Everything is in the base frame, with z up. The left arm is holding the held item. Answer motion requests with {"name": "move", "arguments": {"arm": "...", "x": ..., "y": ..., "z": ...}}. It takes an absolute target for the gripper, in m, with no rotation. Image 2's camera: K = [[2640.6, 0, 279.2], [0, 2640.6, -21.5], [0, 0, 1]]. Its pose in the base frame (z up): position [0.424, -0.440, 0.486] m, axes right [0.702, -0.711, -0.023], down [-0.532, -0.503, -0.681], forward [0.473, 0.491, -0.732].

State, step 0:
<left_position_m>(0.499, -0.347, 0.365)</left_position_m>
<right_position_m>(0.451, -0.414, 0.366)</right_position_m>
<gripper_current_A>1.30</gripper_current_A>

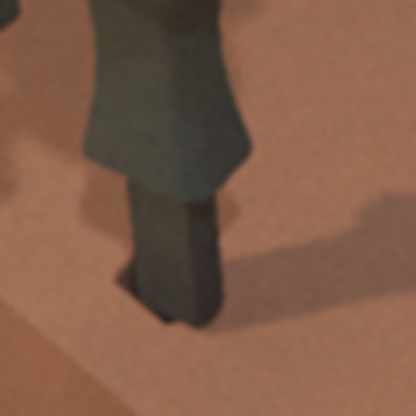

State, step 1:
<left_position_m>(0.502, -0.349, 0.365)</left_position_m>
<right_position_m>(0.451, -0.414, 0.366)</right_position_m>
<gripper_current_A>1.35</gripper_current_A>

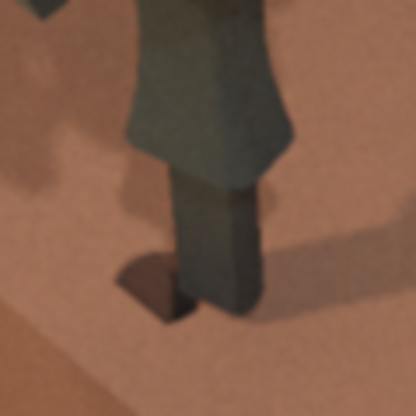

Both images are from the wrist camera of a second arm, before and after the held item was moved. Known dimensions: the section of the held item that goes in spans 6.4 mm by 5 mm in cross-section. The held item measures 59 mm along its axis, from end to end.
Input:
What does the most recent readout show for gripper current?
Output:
1.35 A

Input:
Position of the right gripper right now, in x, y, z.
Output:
(0.451, -0.414, 0.366)

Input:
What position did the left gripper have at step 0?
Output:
(0.499, -0.347, 0.365)
